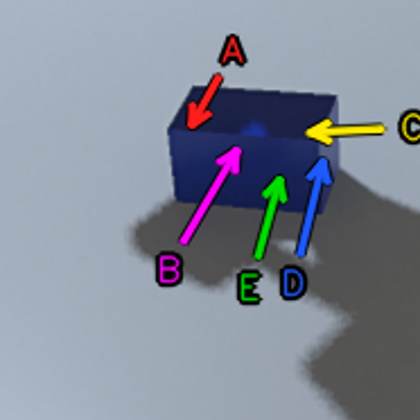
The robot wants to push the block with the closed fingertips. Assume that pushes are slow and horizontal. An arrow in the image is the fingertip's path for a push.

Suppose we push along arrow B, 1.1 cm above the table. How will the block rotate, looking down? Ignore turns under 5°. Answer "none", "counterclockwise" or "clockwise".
clockwise
